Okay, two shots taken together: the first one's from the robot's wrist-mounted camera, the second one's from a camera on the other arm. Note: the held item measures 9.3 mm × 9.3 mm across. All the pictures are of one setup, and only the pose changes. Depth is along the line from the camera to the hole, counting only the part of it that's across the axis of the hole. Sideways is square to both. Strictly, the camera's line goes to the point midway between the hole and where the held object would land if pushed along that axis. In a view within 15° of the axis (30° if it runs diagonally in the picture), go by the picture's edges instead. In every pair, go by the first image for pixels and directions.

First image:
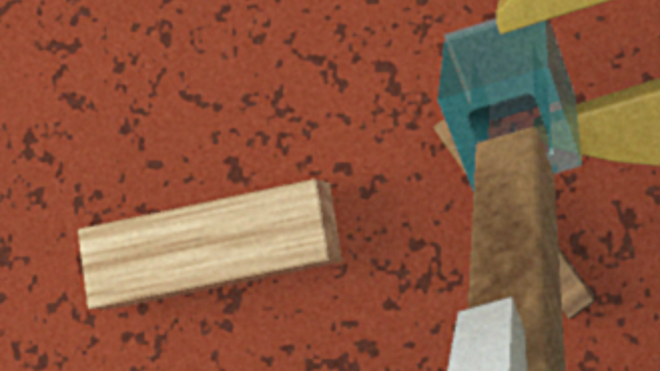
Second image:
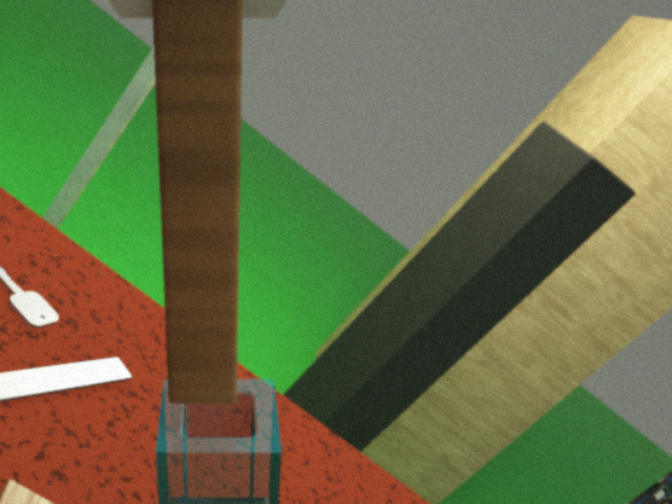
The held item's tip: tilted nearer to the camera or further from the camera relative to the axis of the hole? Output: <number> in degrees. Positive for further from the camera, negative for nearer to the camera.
0
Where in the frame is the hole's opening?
x=510, y=133
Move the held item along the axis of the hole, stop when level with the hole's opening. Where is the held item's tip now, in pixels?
x=515, y=145

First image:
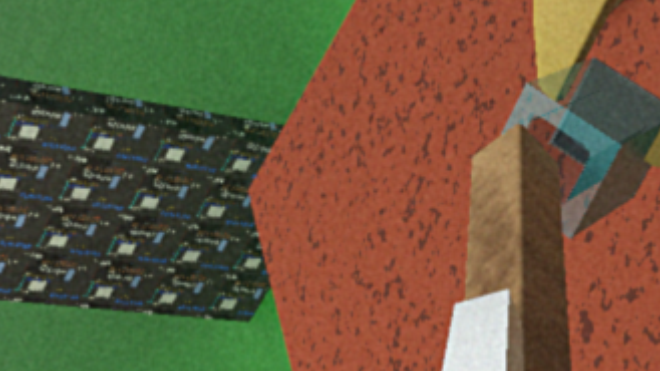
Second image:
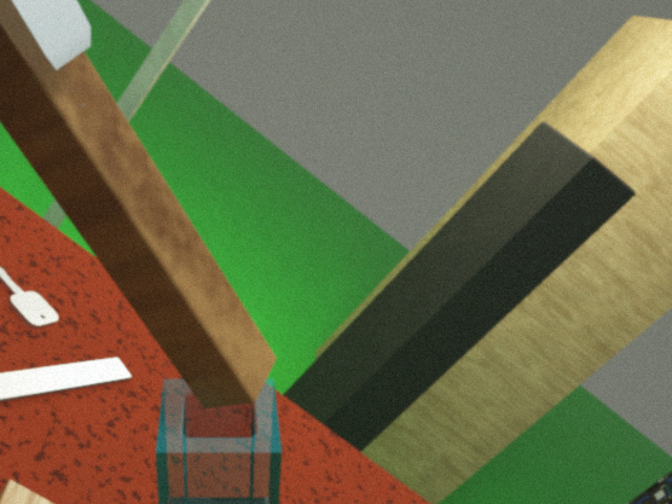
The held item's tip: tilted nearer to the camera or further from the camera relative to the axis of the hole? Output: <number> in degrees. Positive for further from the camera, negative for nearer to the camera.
17
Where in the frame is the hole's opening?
x=548, y=161
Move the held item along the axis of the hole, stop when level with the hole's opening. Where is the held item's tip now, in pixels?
x=530, y=154

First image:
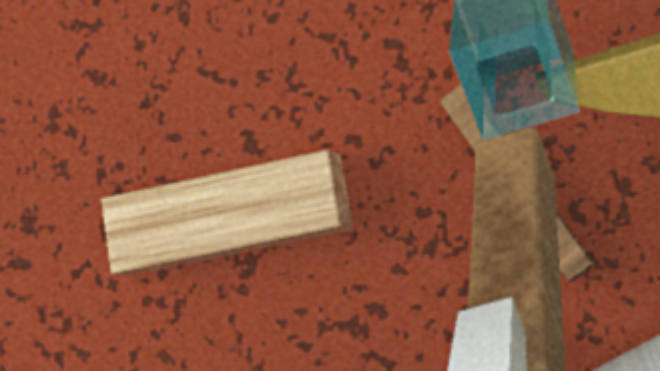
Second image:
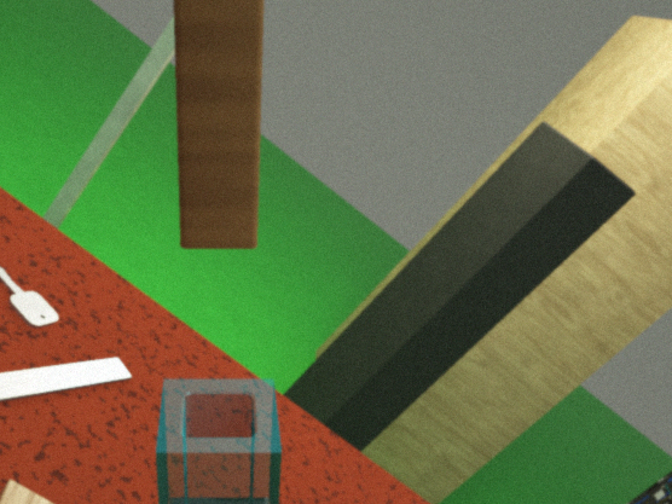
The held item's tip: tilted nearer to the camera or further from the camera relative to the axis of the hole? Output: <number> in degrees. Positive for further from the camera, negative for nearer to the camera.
0
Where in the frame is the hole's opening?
x=515, y=82
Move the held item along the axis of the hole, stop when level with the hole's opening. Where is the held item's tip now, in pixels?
x=515, y=82

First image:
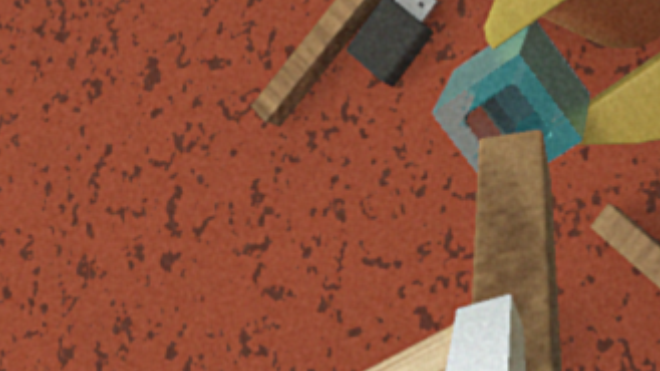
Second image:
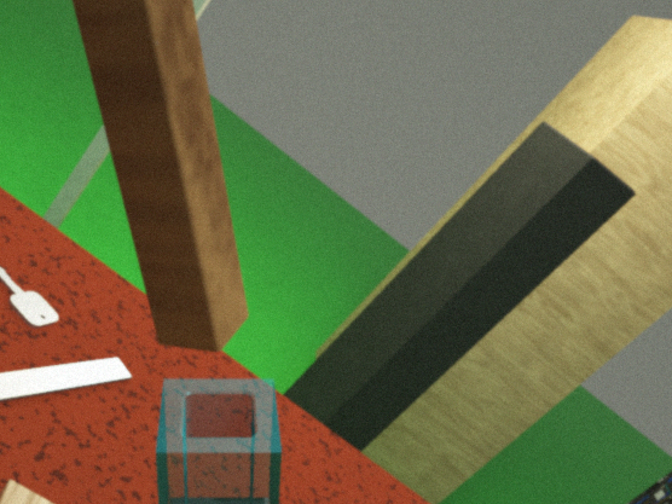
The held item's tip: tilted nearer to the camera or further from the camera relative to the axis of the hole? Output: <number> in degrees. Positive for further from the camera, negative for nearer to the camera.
-6
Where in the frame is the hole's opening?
x=507, y=126
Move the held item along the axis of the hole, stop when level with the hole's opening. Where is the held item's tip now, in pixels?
x=525, y=128
